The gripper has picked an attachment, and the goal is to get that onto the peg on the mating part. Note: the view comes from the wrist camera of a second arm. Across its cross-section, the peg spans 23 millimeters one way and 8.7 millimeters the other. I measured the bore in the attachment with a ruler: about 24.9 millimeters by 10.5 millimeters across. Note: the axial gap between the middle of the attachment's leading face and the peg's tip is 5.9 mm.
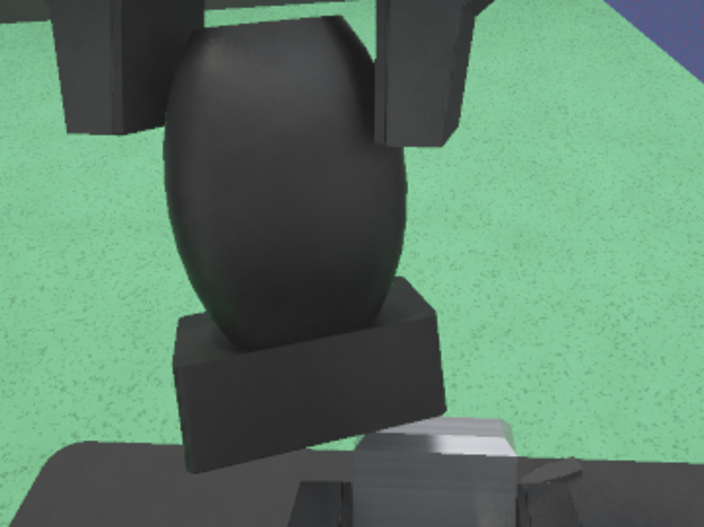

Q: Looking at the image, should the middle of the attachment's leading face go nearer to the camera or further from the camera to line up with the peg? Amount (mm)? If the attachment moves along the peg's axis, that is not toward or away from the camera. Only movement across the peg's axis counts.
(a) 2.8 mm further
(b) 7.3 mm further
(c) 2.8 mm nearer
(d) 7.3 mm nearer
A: b
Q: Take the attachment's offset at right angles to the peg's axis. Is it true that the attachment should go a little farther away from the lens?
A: Yes
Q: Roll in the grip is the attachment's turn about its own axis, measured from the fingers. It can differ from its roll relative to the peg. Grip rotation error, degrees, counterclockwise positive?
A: +24°
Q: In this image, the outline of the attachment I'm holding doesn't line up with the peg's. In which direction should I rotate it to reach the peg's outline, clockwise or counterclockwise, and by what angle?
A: Clockwise, 17°.
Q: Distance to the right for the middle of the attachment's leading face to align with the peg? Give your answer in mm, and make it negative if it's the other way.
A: +17.2
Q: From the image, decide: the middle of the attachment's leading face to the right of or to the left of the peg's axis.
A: left
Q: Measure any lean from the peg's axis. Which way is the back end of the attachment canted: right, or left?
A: It's canted left.
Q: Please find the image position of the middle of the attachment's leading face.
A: [313, 411]
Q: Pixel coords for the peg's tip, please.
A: [435, 425]
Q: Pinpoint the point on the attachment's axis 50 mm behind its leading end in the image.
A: [268, 43]
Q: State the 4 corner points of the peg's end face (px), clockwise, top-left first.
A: [370, 413], [500, 418], [504, 437], [367, 431]
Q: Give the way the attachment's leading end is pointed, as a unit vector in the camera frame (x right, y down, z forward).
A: [0.11, 0.99, 0.08]
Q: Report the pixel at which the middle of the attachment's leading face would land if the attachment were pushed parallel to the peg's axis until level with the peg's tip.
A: [313, 452]
